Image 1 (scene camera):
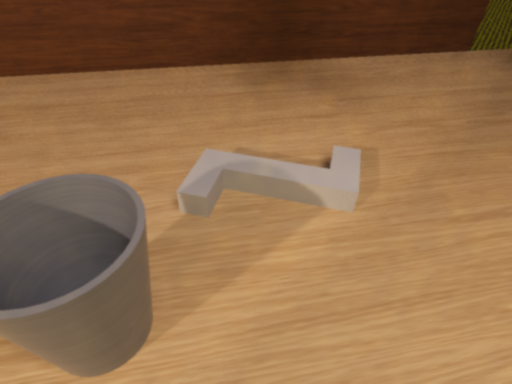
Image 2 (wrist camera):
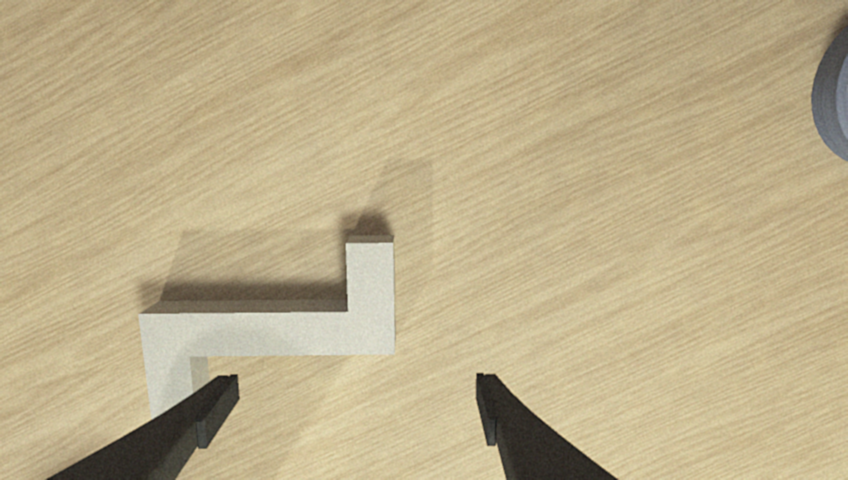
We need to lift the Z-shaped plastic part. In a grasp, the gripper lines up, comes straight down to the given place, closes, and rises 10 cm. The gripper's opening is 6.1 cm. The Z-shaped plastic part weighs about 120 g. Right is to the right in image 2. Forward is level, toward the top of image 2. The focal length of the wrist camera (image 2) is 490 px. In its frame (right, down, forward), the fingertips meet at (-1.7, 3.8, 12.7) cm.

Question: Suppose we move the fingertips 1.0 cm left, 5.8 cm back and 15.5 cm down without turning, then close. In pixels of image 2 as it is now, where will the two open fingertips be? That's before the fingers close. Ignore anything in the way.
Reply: (320, 347) and (423, 347)

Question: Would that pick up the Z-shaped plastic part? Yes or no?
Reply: No

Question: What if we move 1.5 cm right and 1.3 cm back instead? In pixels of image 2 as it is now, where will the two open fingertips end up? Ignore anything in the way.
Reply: (301, 430) and (531, 428)

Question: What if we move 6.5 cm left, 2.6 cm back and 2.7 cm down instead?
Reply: (68, 421) and (260, 420)

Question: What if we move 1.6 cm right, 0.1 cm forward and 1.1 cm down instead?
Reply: (309, 362) and (526, 361)

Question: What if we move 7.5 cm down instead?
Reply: (303, 295) and (452, 294)

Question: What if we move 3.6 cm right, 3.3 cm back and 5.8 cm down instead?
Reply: (390, 388) and (546, 387)

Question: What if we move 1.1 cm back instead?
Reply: (242, 425) and (474, 423)

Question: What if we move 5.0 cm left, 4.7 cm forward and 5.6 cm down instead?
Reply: (139, 185) and (315, 185)
